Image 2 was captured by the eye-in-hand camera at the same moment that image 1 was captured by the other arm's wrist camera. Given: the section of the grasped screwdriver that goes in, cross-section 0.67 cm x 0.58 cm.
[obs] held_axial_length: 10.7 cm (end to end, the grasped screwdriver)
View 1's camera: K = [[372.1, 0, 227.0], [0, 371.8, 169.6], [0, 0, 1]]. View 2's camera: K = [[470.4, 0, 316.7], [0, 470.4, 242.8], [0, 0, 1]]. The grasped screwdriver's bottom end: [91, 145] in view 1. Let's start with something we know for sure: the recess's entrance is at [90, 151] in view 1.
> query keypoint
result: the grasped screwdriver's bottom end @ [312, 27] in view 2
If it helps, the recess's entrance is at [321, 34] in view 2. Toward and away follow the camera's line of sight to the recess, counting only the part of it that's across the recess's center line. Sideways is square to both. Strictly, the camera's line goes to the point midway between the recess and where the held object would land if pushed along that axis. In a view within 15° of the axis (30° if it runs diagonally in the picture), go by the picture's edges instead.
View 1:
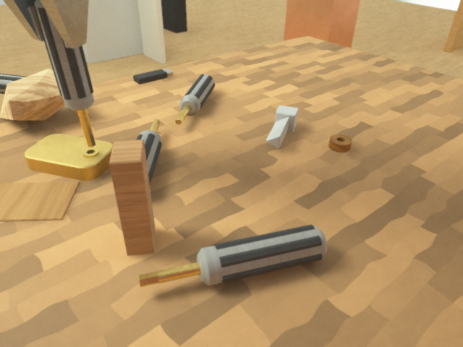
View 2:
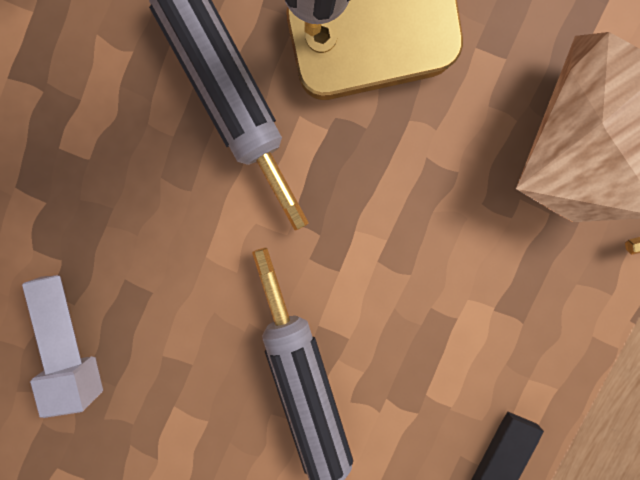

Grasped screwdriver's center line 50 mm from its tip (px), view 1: [74, 83]
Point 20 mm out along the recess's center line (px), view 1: [85, 129]
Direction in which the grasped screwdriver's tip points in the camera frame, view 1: [0.04, 0.83, 0.55]
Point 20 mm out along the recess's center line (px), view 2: [321, 17]
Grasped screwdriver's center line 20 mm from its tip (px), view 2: [314, 7]
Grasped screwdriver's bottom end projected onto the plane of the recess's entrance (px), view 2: [312, 33]
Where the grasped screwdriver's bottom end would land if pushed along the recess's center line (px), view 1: [93, 153]

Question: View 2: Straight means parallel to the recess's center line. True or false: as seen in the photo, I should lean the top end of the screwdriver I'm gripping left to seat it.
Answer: True

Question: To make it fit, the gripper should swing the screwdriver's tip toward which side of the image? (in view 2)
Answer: Right

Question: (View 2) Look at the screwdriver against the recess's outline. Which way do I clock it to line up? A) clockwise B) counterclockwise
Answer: B

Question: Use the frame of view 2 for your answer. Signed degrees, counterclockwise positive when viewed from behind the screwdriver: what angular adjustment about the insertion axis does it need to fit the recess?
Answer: +12

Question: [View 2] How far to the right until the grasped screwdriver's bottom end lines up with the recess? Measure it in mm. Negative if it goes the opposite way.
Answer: +3

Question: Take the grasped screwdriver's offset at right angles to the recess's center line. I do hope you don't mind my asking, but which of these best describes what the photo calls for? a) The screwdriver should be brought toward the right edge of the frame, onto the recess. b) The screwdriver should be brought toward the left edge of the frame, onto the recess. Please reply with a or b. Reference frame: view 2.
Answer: a

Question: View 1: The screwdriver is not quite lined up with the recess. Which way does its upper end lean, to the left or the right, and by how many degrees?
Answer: To the left, 3°

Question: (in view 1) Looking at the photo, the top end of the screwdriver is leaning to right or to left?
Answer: left

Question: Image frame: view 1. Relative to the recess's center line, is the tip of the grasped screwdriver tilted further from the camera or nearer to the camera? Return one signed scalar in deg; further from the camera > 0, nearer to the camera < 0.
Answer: -2

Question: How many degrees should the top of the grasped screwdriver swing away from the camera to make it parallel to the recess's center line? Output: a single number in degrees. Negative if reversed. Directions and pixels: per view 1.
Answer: -2

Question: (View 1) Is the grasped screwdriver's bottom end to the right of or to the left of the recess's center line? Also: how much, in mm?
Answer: Right, 2 mm
